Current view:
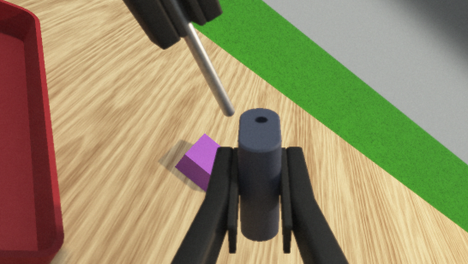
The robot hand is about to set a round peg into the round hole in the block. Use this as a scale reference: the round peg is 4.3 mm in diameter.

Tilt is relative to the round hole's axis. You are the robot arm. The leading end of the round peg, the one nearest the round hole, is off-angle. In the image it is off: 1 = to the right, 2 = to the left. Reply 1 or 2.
1
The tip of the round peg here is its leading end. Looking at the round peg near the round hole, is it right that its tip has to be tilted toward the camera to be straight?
Yes
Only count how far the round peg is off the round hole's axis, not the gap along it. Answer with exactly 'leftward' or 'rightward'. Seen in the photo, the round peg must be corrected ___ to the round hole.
rightward
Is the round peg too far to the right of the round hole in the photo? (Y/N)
N
